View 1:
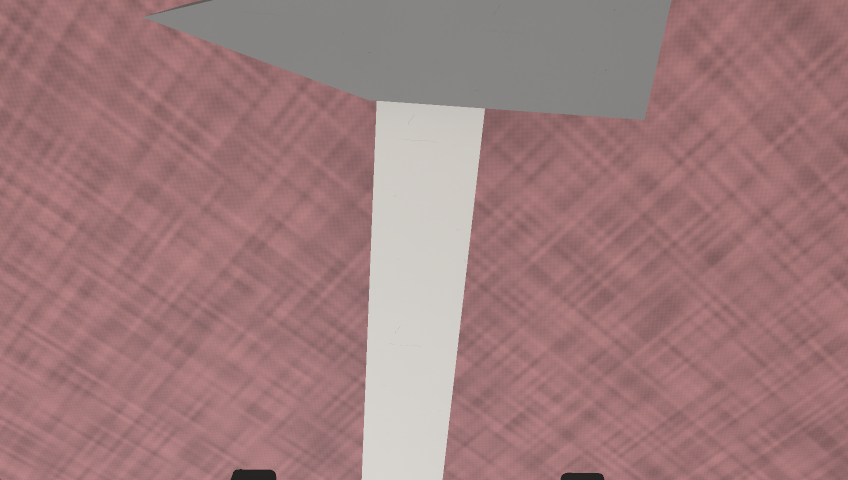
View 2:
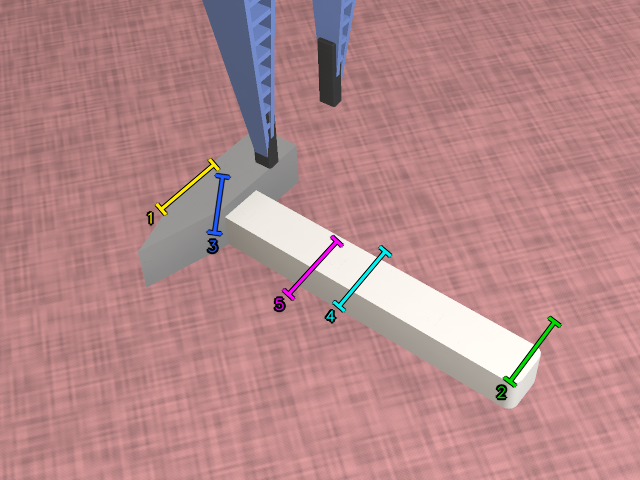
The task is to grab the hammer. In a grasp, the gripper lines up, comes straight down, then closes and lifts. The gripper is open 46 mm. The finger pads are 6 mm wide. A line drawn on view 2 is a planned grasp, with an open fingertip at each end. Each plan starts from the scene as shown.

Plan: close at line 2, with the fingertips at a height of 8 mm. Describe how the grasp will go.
A finger hits the hammer on the way in.

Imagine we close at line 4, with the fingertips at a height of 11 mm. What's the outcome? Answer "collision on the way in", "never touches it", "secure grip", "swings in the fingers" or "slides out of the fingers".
swings in the fingers
